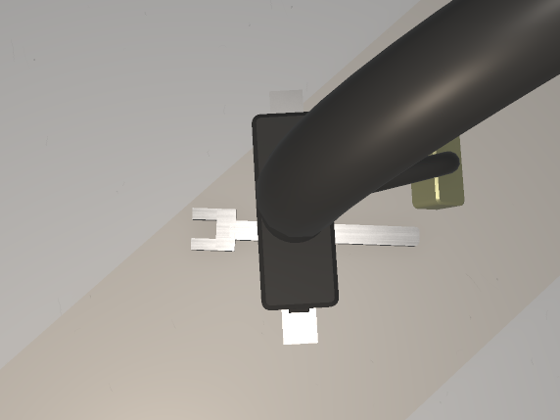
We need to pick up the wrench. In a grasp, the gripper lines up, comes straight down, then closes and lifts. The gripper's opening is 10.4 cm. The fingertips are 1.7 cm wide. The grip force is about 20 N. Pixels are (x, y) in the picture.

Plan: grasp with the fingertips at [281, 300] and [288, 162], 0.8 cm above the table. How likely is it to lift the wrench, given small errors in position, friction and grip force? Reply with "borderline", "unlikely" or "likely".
borderline
